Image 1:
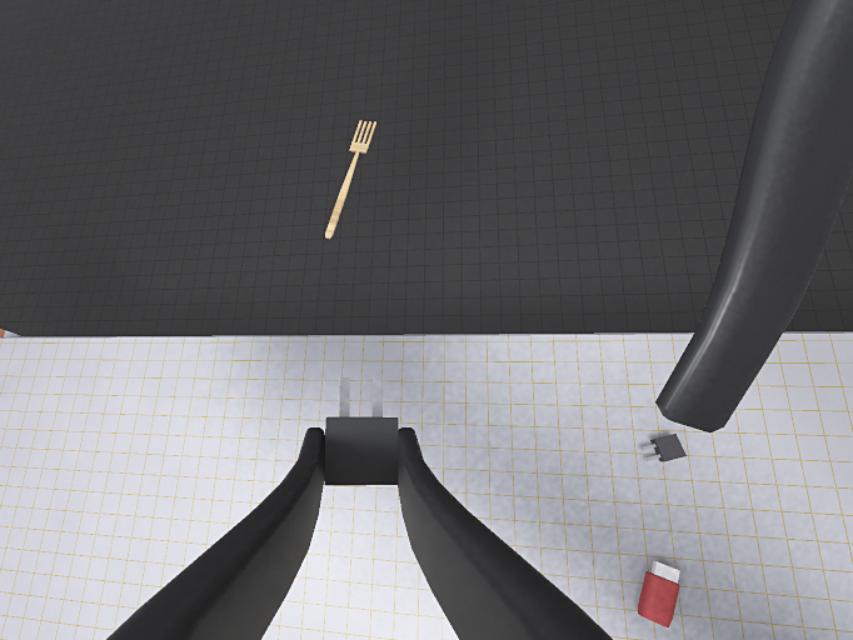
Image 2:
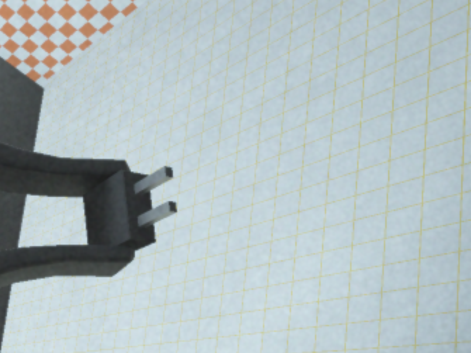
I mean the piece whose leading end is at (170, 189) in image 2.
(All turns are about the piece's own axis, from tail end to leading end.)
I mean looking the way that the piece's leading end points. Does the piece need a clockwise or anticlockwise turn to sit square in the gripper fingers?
anticlockwise
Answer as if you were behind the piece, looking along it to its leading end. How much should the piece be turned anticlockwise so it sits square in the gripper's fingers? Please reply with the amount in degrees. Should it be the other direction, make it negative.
4
